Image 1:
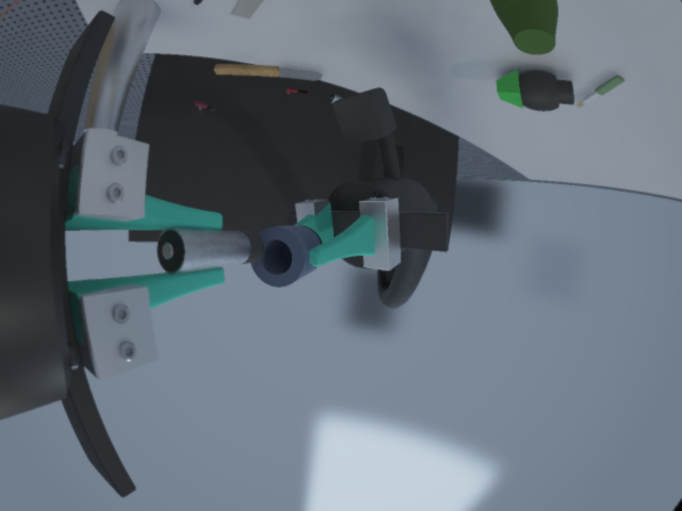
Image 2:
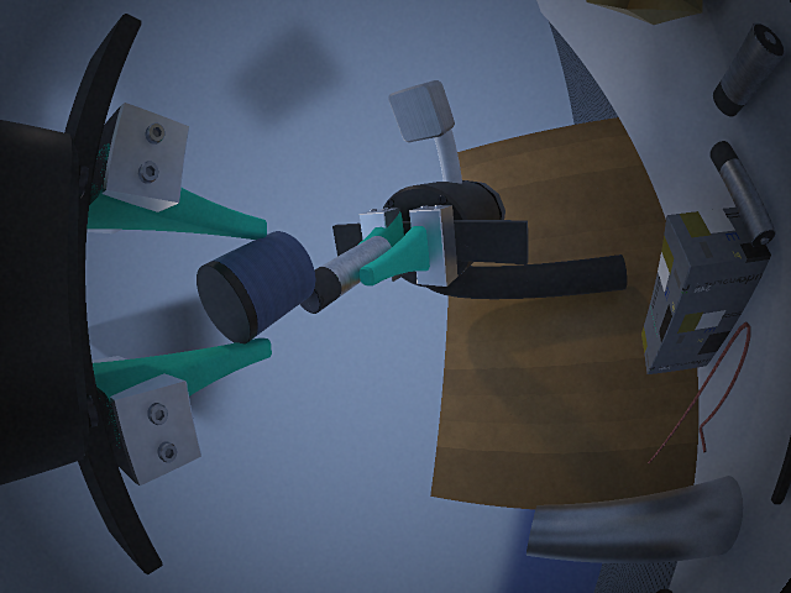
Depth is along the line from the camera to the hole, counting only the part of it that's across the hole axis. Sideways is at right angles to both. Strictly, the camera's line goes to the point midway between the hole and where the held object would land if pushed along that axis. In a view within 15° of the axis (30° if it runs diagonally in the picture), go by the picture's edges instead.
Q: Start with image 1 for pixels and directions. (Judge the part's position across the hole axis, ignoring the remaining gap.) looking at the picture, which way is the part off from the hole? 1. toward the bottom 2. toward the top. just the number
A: 2
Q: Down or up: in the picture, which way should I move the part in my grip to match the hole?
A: down
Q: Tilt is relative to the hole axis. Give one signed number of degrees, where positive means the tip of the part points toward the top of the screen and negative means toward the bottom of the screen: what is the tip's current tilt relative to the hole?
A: -4
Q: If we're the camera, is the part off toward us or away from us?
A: away from us
